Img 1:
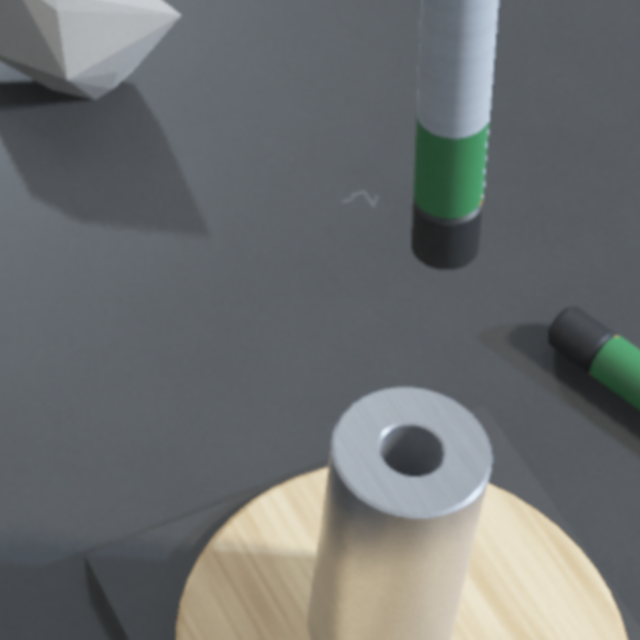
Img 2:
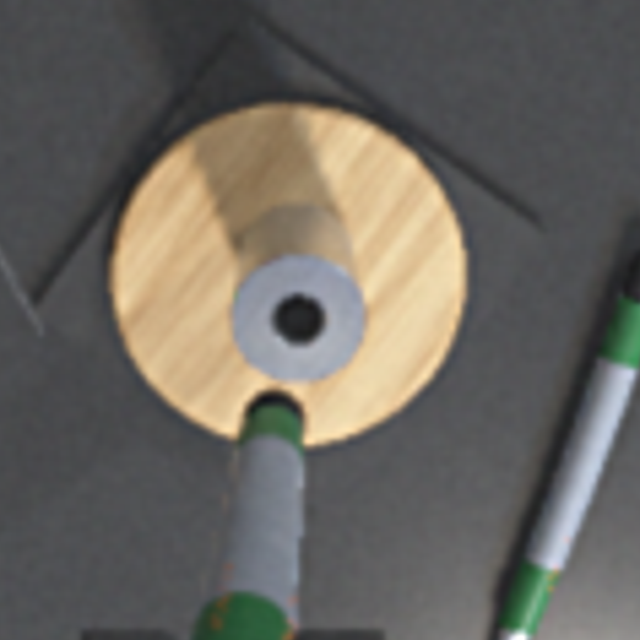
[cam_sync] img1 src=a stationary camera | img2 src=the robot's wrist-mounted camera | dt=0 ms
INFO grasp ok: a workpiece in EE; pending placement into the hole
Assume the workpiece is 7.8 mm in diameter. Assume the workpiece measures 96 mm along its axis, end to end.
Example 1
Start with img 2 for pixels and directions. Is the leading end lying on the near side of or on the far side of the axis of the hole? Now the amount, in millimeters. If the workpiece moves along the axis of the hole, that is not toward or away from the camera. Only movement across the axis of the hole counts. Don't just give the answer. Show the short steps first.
Img 2: leading end at (274, 416), hole at (298, 320)
Img 1: leading end at (444, 250), hole at (412, 449)
Let g be the gap along the axis, d the offset away from img 2's camera, and s the offset to the right in img 2
s ≈ -3.3 mm
In img 2 it looks 11.9 mm out along the axis: 0.27 g + 0.96 d + 0.03 s = 11.9
In img 1 it looks 22.9 mm out along the axis: 0.6 g - 0.21 d + 0.77 s = 22.9
Solving: g = 42.6 mm, d = 0.5 mm
=> Far side, 0.5 mm

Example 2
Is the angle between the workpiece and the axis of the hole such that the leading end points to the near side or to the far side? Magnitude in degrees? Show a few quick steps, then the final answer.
If it were straight, the workpiece would be seen about 20° from end-on
It's seen about 16° from end-on
Its back end leans 20 - 16 = 4° to the near side, so its leading end points to the far side
=> Far side, 4 degrees

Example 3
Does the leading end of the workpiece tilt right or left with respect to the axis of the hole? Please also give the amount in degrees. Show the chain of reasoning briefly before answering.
Leading end at (274, 416)
50 mm back along its center line: (253, 564)
If it were straight, that would be at (268, 604)
The difference has a component of 15.0 px left
At about 11.38 px/mm, that's 15.0 / 11.38 = 1.3 mm
Its back end leans asin(1.3 / 50) = 1° that way, so its leading end points right
=> Right, 1 degree
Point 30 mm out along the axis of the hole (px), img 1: (440, 299)
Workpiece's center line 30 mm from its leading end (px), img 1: (456, 57)
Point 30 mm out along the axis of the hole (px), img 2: (300, 382)
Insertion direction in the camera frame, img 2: [0.04, -0.03, 1.00]
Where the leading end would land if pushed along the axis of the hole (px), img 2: (277, 322)
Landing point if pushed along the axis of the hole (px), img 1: (404, 468)
